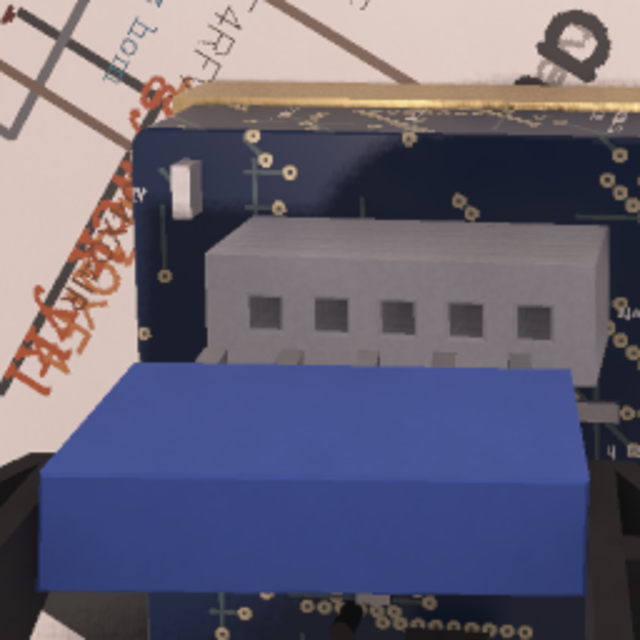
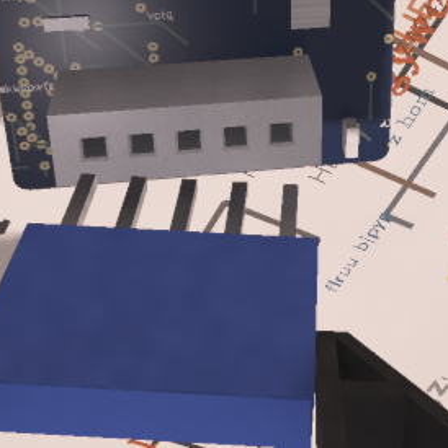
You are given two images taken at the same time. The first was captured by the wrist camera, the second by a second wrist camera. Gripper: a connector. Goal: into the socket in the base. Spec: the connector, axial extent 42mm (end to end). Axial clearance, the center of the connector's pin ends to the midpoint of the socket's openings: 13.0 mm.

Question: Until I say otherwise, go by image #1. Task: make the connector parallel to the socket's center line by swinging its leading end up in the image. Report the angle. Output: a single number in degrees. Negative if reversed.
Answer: +4
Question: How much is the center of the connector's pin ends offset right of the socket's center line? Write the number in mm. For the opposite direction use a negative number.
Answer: +0.2
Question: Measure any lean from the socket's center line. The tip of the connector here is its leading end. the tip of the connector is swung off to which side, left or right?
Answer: left
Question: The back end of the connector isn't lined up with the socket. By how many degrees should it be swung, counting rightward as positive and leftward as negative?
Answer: -10°
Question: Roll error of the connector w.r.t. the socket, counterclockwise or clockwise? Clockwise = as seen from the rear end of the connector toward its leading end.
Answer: clockwise
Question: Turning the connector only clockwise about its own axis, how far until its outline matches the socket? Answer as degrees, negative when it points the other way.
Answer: -2
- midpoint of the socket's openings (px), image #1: [397, 319]
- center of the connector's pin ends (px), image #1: [368, 361]
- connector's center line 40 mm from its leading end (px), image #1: [318, 524]
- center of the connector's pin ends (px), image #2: [189, 185]
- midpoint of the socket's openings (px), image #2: [189, 141]
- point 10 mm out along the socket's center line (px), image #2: [190, 174]
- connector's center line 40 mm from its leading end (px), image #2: [139, 400]
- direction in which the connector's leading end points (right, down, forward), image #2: [0.04, -0.46, 0.89]
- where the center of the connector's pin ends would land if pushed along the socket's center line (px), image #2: [188, 141]
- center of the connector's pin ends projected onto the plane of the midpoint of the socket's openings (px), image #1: [398, 319]
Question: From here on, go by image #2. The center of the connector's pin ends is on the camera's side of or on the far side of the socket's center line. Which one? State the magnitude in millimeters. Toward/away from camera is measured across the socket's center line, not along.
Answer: 0.0 mm
